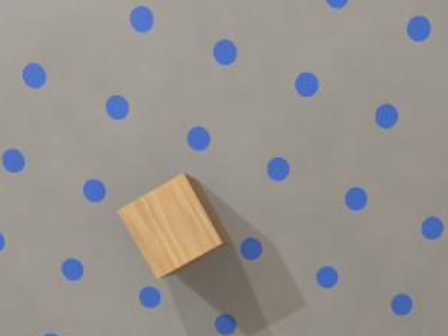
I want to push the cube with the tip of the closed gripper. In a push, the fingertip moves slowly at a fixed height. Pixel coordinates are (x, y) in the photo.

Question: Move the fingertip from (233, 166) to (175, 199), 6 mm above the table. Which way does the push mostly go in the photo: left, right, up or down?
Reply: left

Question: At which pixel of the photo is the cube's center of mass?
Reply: (178, 227)

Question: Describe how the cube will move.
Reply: It slides, and turns counterclockwise by about 50° (seen from above).
